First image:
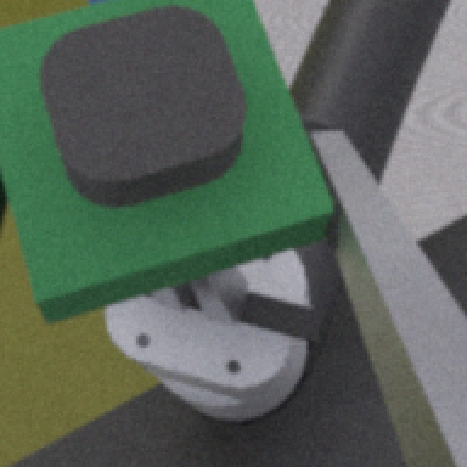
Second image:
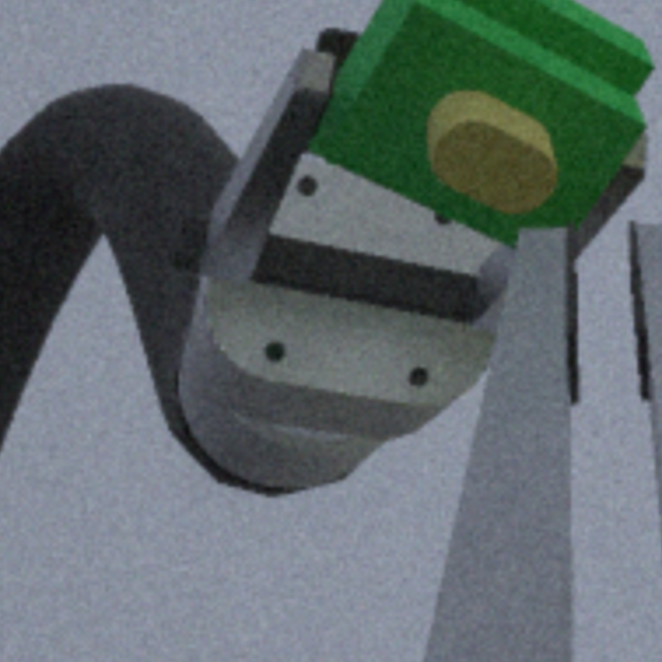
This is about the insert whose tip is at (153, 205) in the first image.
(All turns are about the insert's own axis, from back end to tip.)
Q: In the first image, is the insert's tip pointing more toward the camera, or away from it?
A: Away
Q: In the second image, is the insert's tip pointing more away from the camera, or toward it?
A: Toward
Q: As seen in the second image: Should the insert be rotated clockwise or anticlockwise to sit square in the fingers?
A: Anticlockwise
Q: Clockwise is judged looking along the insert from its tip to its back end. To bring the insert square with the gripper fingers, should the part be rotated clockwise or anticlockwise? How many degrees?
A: Anticlockwise, 14°
